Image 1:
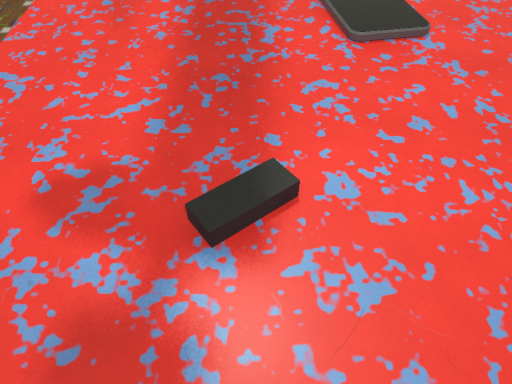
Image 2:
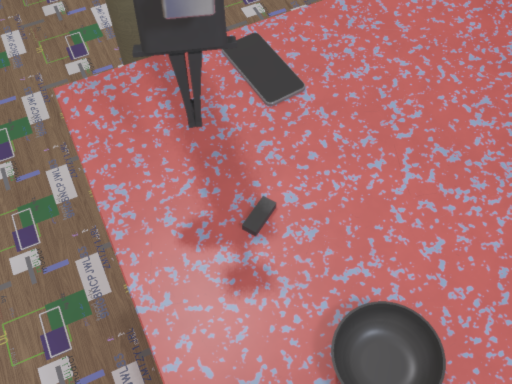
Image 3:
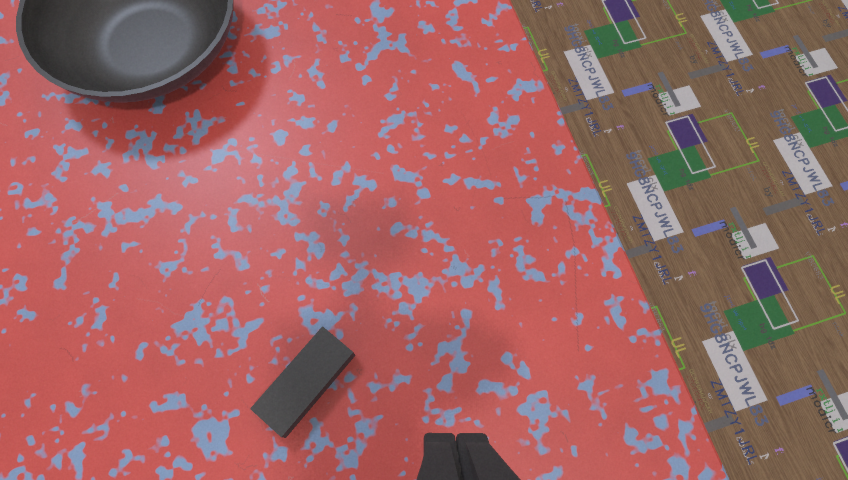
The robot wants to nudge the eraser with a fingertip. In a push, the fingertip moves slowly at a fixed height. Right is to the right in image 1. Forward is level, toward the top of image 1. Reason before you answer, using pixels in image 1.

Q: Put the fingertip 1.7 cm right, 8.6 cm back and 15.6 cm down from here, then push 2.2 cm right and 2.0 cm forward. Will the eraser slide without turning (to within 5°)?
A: Center of mass: [244, 199]
Path: [151, 261] to [205, 224]
The line of the push goes through the center of mass.
That leaves almost no lever to turn it.
Answer: Yes.
